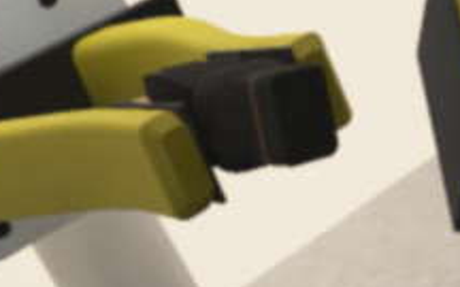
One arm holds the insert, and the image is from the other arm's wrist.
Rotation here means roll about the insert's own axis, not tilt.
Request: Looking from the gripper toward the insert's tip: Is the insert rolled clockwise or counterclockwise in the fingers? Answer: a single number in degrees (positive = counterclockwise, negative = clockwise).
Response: 14
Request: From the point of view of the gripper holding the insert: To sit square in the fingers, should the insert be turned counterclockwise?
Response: No
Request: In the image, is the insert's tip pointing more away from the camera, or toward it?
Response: Toward
